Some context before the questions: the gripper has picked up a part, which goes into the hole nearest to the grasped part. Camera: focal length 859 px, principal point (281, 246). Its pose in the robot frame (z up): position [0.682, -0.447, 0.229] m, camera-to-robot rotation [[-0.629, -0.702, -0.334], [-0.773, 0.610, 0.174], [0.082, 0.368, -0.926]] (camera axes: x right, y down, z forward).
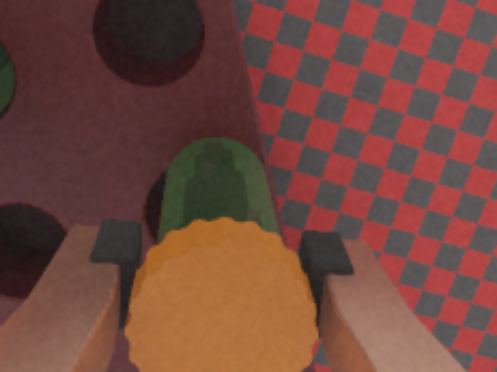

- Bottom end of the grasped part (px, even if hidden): (216, 185)
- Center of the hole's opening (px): (196, 213)
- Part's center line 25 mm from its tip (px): (217, 222)
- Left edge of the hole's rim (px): (144, 213)
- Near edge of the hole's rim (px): (196, 164)
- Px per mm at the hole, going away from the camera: 4.0
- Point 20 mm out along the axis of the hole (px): (195, 245)
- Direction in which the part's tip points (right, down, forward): [-0.08, -0.37, 0.93]
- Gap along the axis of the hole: 2.0 mm
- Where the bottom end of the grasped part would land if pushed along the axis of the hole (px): (216, 182)
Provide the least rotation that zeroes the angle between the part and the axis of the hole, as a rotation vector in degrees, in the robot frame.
[0, 0, 0]
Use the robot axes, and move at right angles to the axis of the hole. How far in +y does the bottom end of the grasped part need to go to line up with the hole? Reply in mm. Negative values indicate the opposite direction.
8.4
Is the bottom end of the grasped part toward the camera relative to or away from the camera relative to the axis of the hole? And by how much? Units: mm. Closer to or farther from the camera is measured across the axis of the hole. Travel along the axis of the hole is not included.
7.6 mm toward
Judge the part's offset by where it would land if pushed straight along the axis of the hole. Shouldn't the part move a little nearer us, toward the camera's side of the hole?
No
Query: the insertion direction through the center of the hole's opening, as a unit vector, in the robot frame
[0.00, 0.00, -1.00]
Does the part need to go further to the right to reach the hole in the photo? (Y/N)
N
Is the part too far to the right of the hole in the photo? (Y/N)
Y
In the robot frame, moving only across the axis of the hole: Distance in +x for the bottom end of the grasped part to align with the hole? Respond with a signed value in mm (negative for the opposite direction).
-2.8
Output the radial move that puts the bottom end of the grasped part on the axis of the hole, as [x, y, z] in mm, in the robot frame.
[-2.8, 8.4, 0.0]
